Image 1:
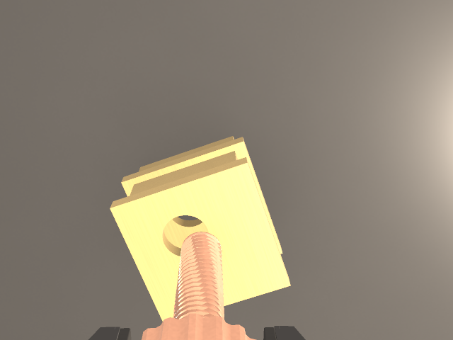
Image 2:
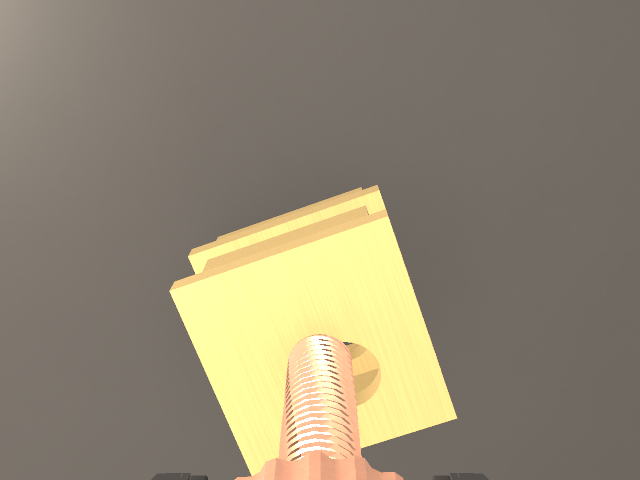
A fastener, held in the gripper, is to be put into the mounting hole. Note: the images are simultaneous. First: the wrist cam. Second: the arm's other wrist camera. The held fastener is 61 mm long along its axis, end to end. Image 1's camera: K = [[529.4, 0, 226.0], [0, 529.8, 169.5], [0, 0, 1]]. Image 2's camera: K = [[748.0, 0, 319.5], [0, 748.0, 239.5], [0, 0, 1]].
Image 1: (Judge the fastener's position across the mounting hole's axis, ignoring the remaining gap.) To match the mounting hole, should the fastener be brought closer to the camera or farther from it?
Closer
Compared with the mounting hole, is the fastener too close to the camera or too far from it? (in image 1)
Too far
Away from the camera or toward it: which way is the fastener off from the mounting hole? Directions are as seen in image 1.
away
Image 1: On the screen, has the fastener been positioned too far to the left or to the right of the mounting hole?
It has been positioned too far to the right.
